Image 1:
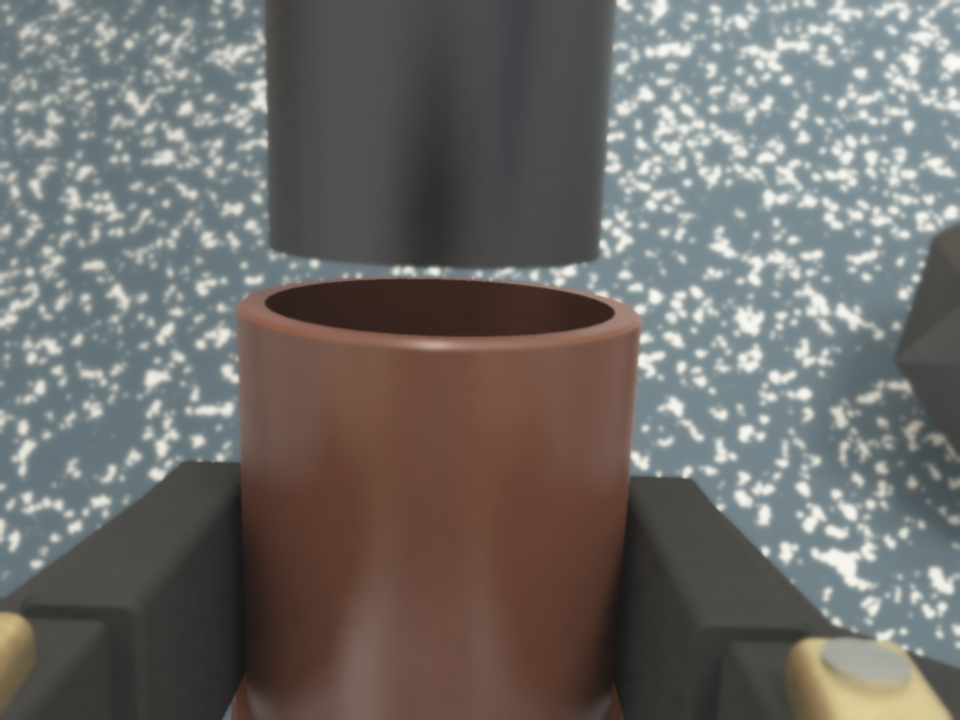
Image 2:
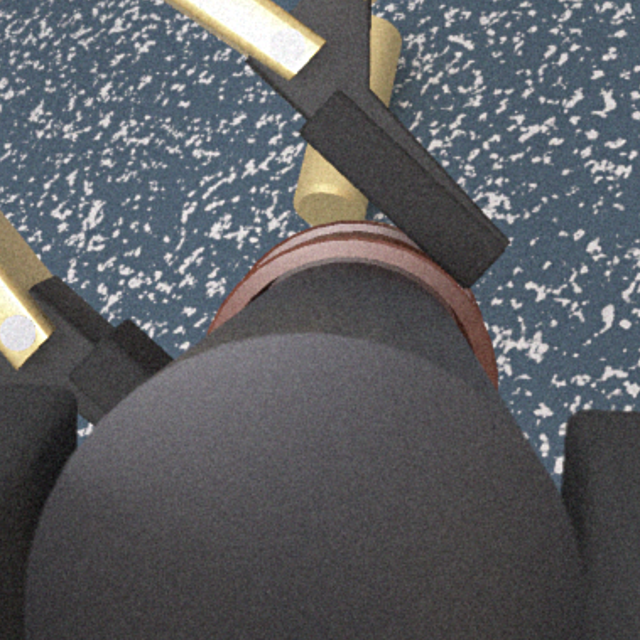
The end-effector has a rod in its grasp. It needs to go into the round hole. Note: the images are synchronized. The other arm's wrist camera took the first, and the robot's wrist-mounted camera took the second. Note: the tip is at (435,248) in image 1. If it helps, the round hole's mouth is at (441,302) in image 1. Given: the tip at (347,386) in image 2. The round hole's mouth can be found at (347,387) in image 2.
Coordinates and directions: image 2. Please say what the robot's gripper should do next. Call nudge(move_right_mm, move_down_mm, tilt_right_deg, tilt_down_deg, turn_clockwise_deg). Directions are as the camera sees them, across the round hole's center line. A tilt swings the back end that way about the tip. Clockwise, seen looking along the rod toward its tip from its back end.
nudge(-0.1, 0.7, 0, 0, 0)
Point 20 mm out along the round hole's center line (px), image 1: (447,65)
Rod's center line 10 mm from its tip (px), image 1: (438,129)
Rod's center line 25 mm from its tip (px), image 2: (341,419)
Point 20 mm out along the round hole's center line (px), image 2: (343,412)
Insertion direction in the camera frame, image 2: [-0.01, -0.01, 1.00]
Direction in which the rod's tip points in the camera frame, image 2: [-0.01, -0.01, 1.00]
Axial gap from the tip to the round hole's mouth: 4.8 mm
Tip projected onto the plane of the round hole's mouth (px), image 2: (348,381)
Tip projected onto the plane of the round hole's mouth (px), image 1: (434,302)
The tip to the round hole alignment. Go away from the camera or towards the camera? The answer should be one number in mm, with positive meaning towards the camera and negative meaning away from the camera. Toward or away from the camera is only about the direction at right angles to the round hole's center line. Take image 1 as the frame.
-0.4
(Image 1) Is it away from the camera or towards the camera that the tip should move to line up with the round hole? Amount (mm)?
0.4 mm away
